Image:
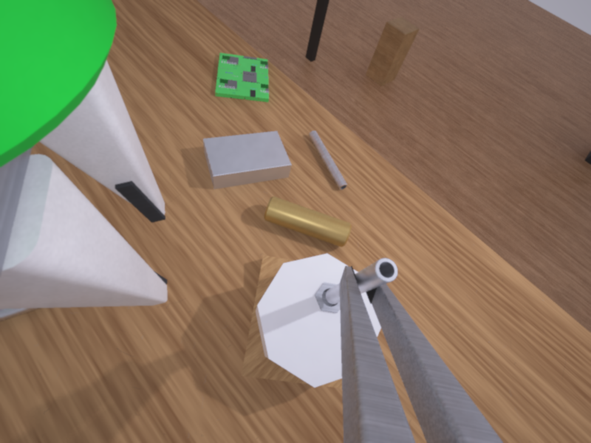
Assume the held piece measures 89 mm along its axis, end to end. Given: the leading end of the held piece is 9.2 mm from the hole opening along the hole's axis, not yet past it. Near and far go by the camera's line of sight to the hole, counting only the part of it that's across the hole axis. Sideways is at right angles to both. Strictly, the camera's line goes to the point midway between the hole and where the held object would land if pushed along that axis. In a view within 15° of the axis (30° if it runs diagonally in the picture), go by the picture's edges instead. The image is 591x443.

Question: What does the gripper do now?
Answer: It's lined up and straight, so slide it straight in.
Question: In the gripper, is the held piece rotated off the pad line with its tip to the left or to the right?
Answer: Left
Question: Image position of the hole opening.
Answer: (330, 297)
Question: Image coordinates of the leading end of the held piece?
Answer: (333, 296)
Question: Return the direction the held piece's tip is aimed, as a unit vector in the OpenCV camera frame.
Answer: [-0.19, 0.37, 0.91]
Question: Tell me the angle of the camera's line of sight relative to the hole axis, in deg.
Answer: 17.1°
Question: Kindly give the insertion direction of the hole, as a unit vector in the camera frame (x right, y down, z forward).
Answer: [-0.17, 0.37, 0.91]
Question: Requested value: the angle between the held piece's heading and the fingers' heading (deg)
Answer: 39.7°
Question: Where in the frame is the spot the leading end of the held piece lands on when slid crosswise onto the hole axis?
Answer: (333, 295)
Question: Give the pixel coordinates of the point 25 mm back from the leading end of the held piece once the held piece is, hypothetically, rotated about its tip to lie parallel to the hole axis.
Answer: (343, 290)
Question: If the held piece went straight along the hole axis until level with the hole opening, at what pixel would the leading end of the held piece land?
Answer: (329, 297)
